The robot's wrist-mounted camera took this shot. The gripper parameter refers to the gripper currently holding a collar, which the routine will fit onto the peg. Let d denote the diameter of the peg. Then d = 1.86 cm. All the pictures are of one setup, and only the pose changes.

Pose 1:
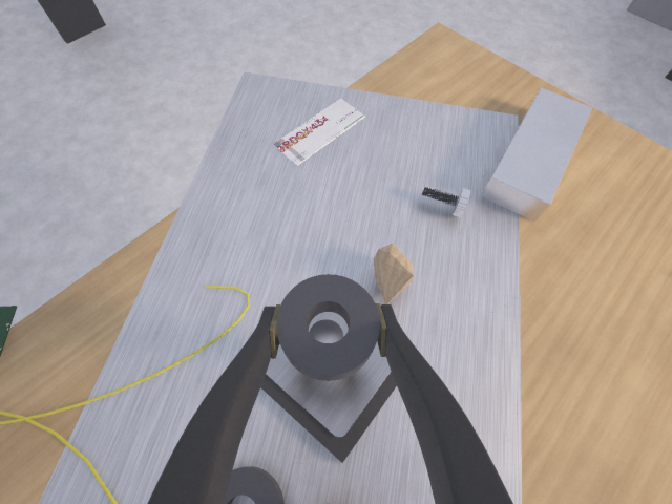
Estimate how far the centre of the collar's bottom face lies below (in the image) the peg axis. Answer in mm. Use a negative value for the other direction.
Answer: 1.3
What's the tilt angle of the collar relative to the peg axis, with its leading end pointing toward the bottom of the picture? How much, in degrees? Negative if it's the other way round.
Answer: 0
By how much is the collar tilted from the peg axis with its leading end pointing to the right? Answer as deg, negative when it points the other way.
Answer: 0
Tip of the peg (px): x=326, y=336
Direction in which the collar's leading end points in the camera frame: [-0.01, 0.45, 0.89]

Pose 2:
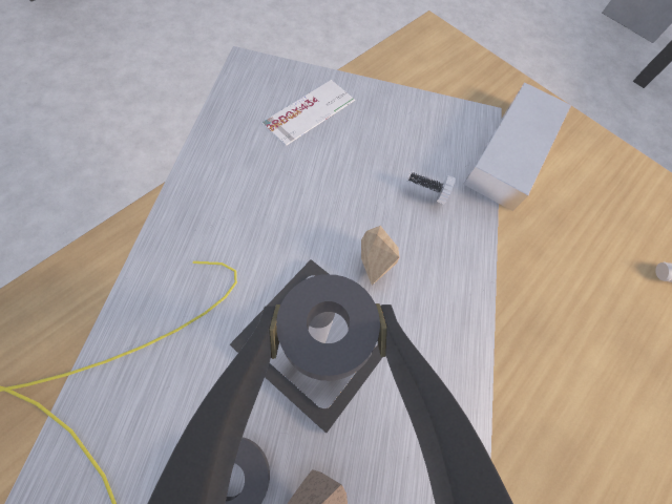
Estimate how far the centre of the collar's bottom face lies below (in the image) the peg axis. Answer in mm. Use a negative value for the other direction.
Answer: 14.8
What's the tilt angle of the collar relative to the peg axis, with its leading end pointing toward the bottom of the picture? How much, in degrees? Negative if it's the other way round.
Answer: 2
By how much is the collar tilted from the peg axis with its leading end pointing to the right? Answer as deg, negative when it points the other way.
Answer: 5
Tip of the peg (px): x=318, y=311
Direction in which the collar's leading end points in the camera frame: [-0.01, 0.45, 0.89]

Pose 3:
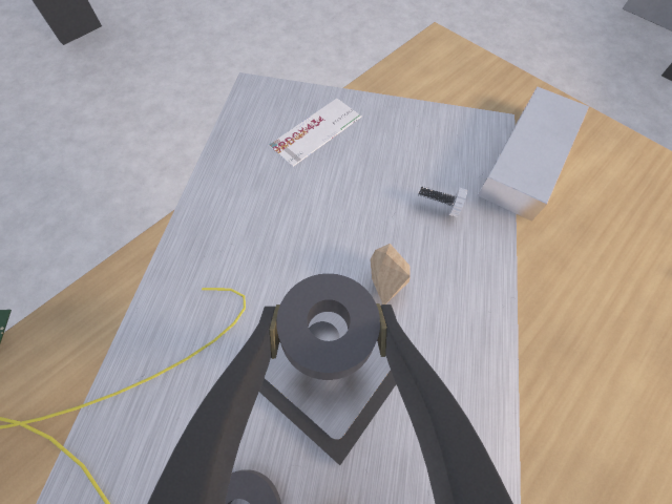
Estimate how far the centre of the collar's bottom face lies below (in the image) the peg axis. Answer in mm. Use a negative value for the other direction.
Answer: -0.1
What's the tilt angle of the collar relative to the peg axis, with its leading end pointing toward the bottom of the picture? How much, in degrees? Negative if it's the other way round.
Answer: 3
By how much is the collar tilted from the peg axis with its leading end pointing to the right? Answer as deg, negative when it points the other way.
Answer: -1
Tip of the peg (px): x=322, y=338
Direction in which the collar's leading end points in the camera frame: [-0.04, 0.50, 0.87]
